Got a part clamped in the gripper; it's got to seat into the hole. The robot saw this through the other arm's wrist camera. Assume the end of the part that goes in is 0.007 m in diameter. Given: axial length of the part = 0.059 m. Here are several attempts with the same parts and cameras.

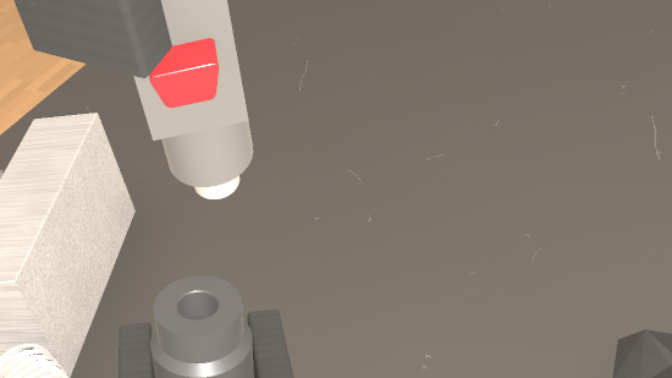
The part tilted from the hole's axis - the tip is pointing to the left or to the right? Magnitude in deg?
right, 6.7°

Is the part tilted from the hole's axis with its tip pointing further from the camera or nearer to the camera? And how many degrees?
further, 10.3°

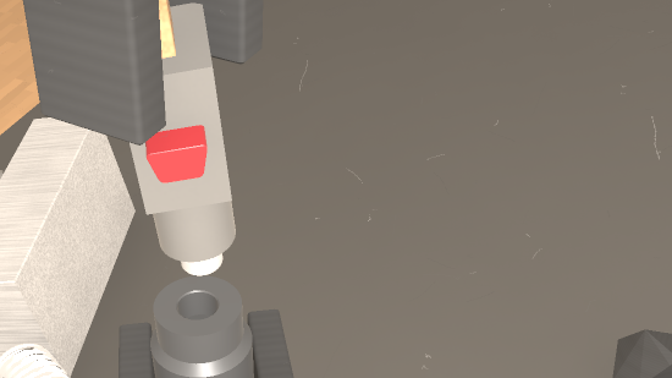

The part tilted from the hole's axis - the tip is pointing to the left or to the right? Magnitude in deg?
right, 4.0°

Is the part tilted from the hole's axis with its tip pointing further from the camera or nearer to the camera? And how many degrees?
further, 2.2°

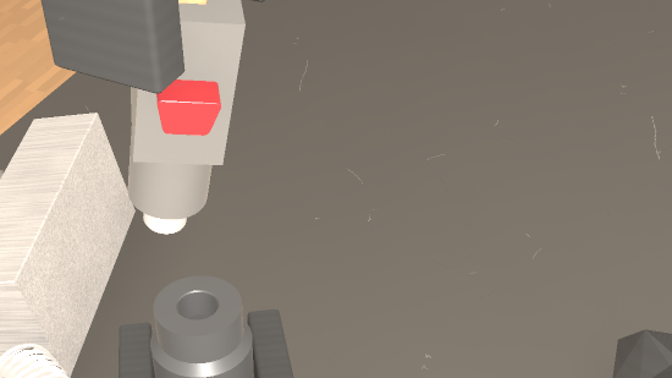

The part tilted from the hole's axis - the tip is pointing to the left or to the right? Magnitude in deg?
left, 10.0°

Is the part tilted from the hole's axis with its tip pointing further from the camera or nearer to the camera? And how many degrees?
further, 6.0°

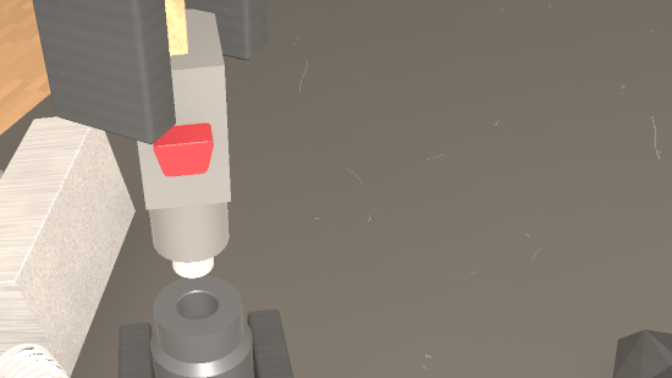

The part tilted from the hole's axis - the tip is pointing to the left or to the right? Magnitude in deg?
left, 0.6°

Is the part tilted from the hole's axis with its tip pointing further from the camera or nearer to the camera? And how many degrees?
nearer, 0.4°

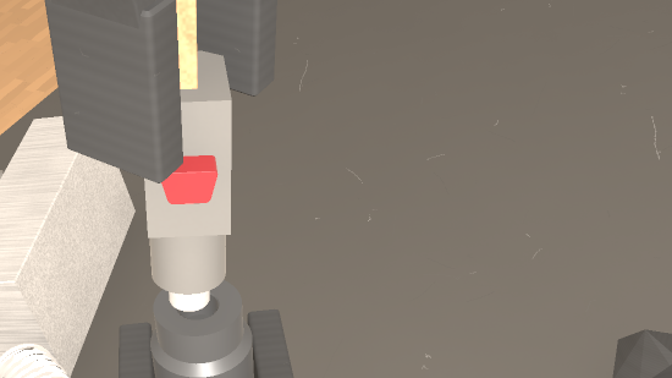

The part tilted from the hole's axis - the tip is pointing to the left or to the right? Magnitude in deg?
left, 3.8°

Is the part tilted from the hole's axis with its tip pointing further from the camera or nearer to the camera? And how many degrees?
nearer, 5.1°

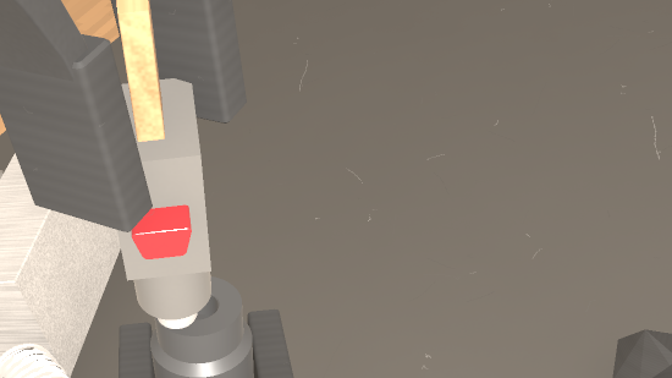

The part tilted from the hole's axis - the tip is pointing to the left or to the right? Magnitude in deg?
right, 0.5°

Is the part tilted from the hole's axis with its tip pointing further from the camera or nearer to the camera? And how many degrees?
further, 5.5°

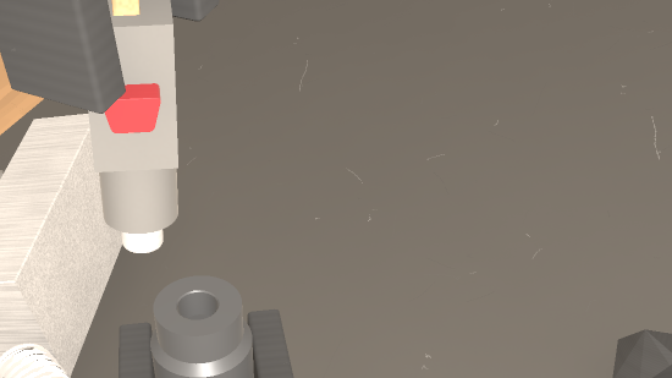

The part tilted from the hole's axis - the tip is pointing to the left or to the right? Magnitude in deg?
left, 3.7°

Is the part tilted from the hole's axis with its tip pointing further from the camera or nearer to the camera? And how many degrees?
nearer, 4.8°

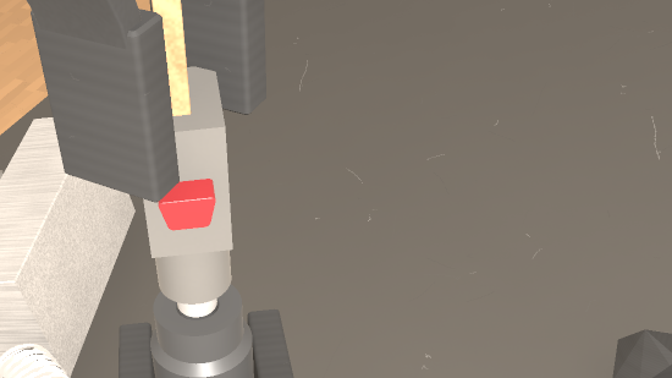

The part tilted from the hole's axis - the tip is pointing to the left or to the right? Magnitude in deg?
0.0°

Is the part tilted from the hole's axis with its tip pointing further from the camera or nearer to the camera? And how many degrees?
0.0°
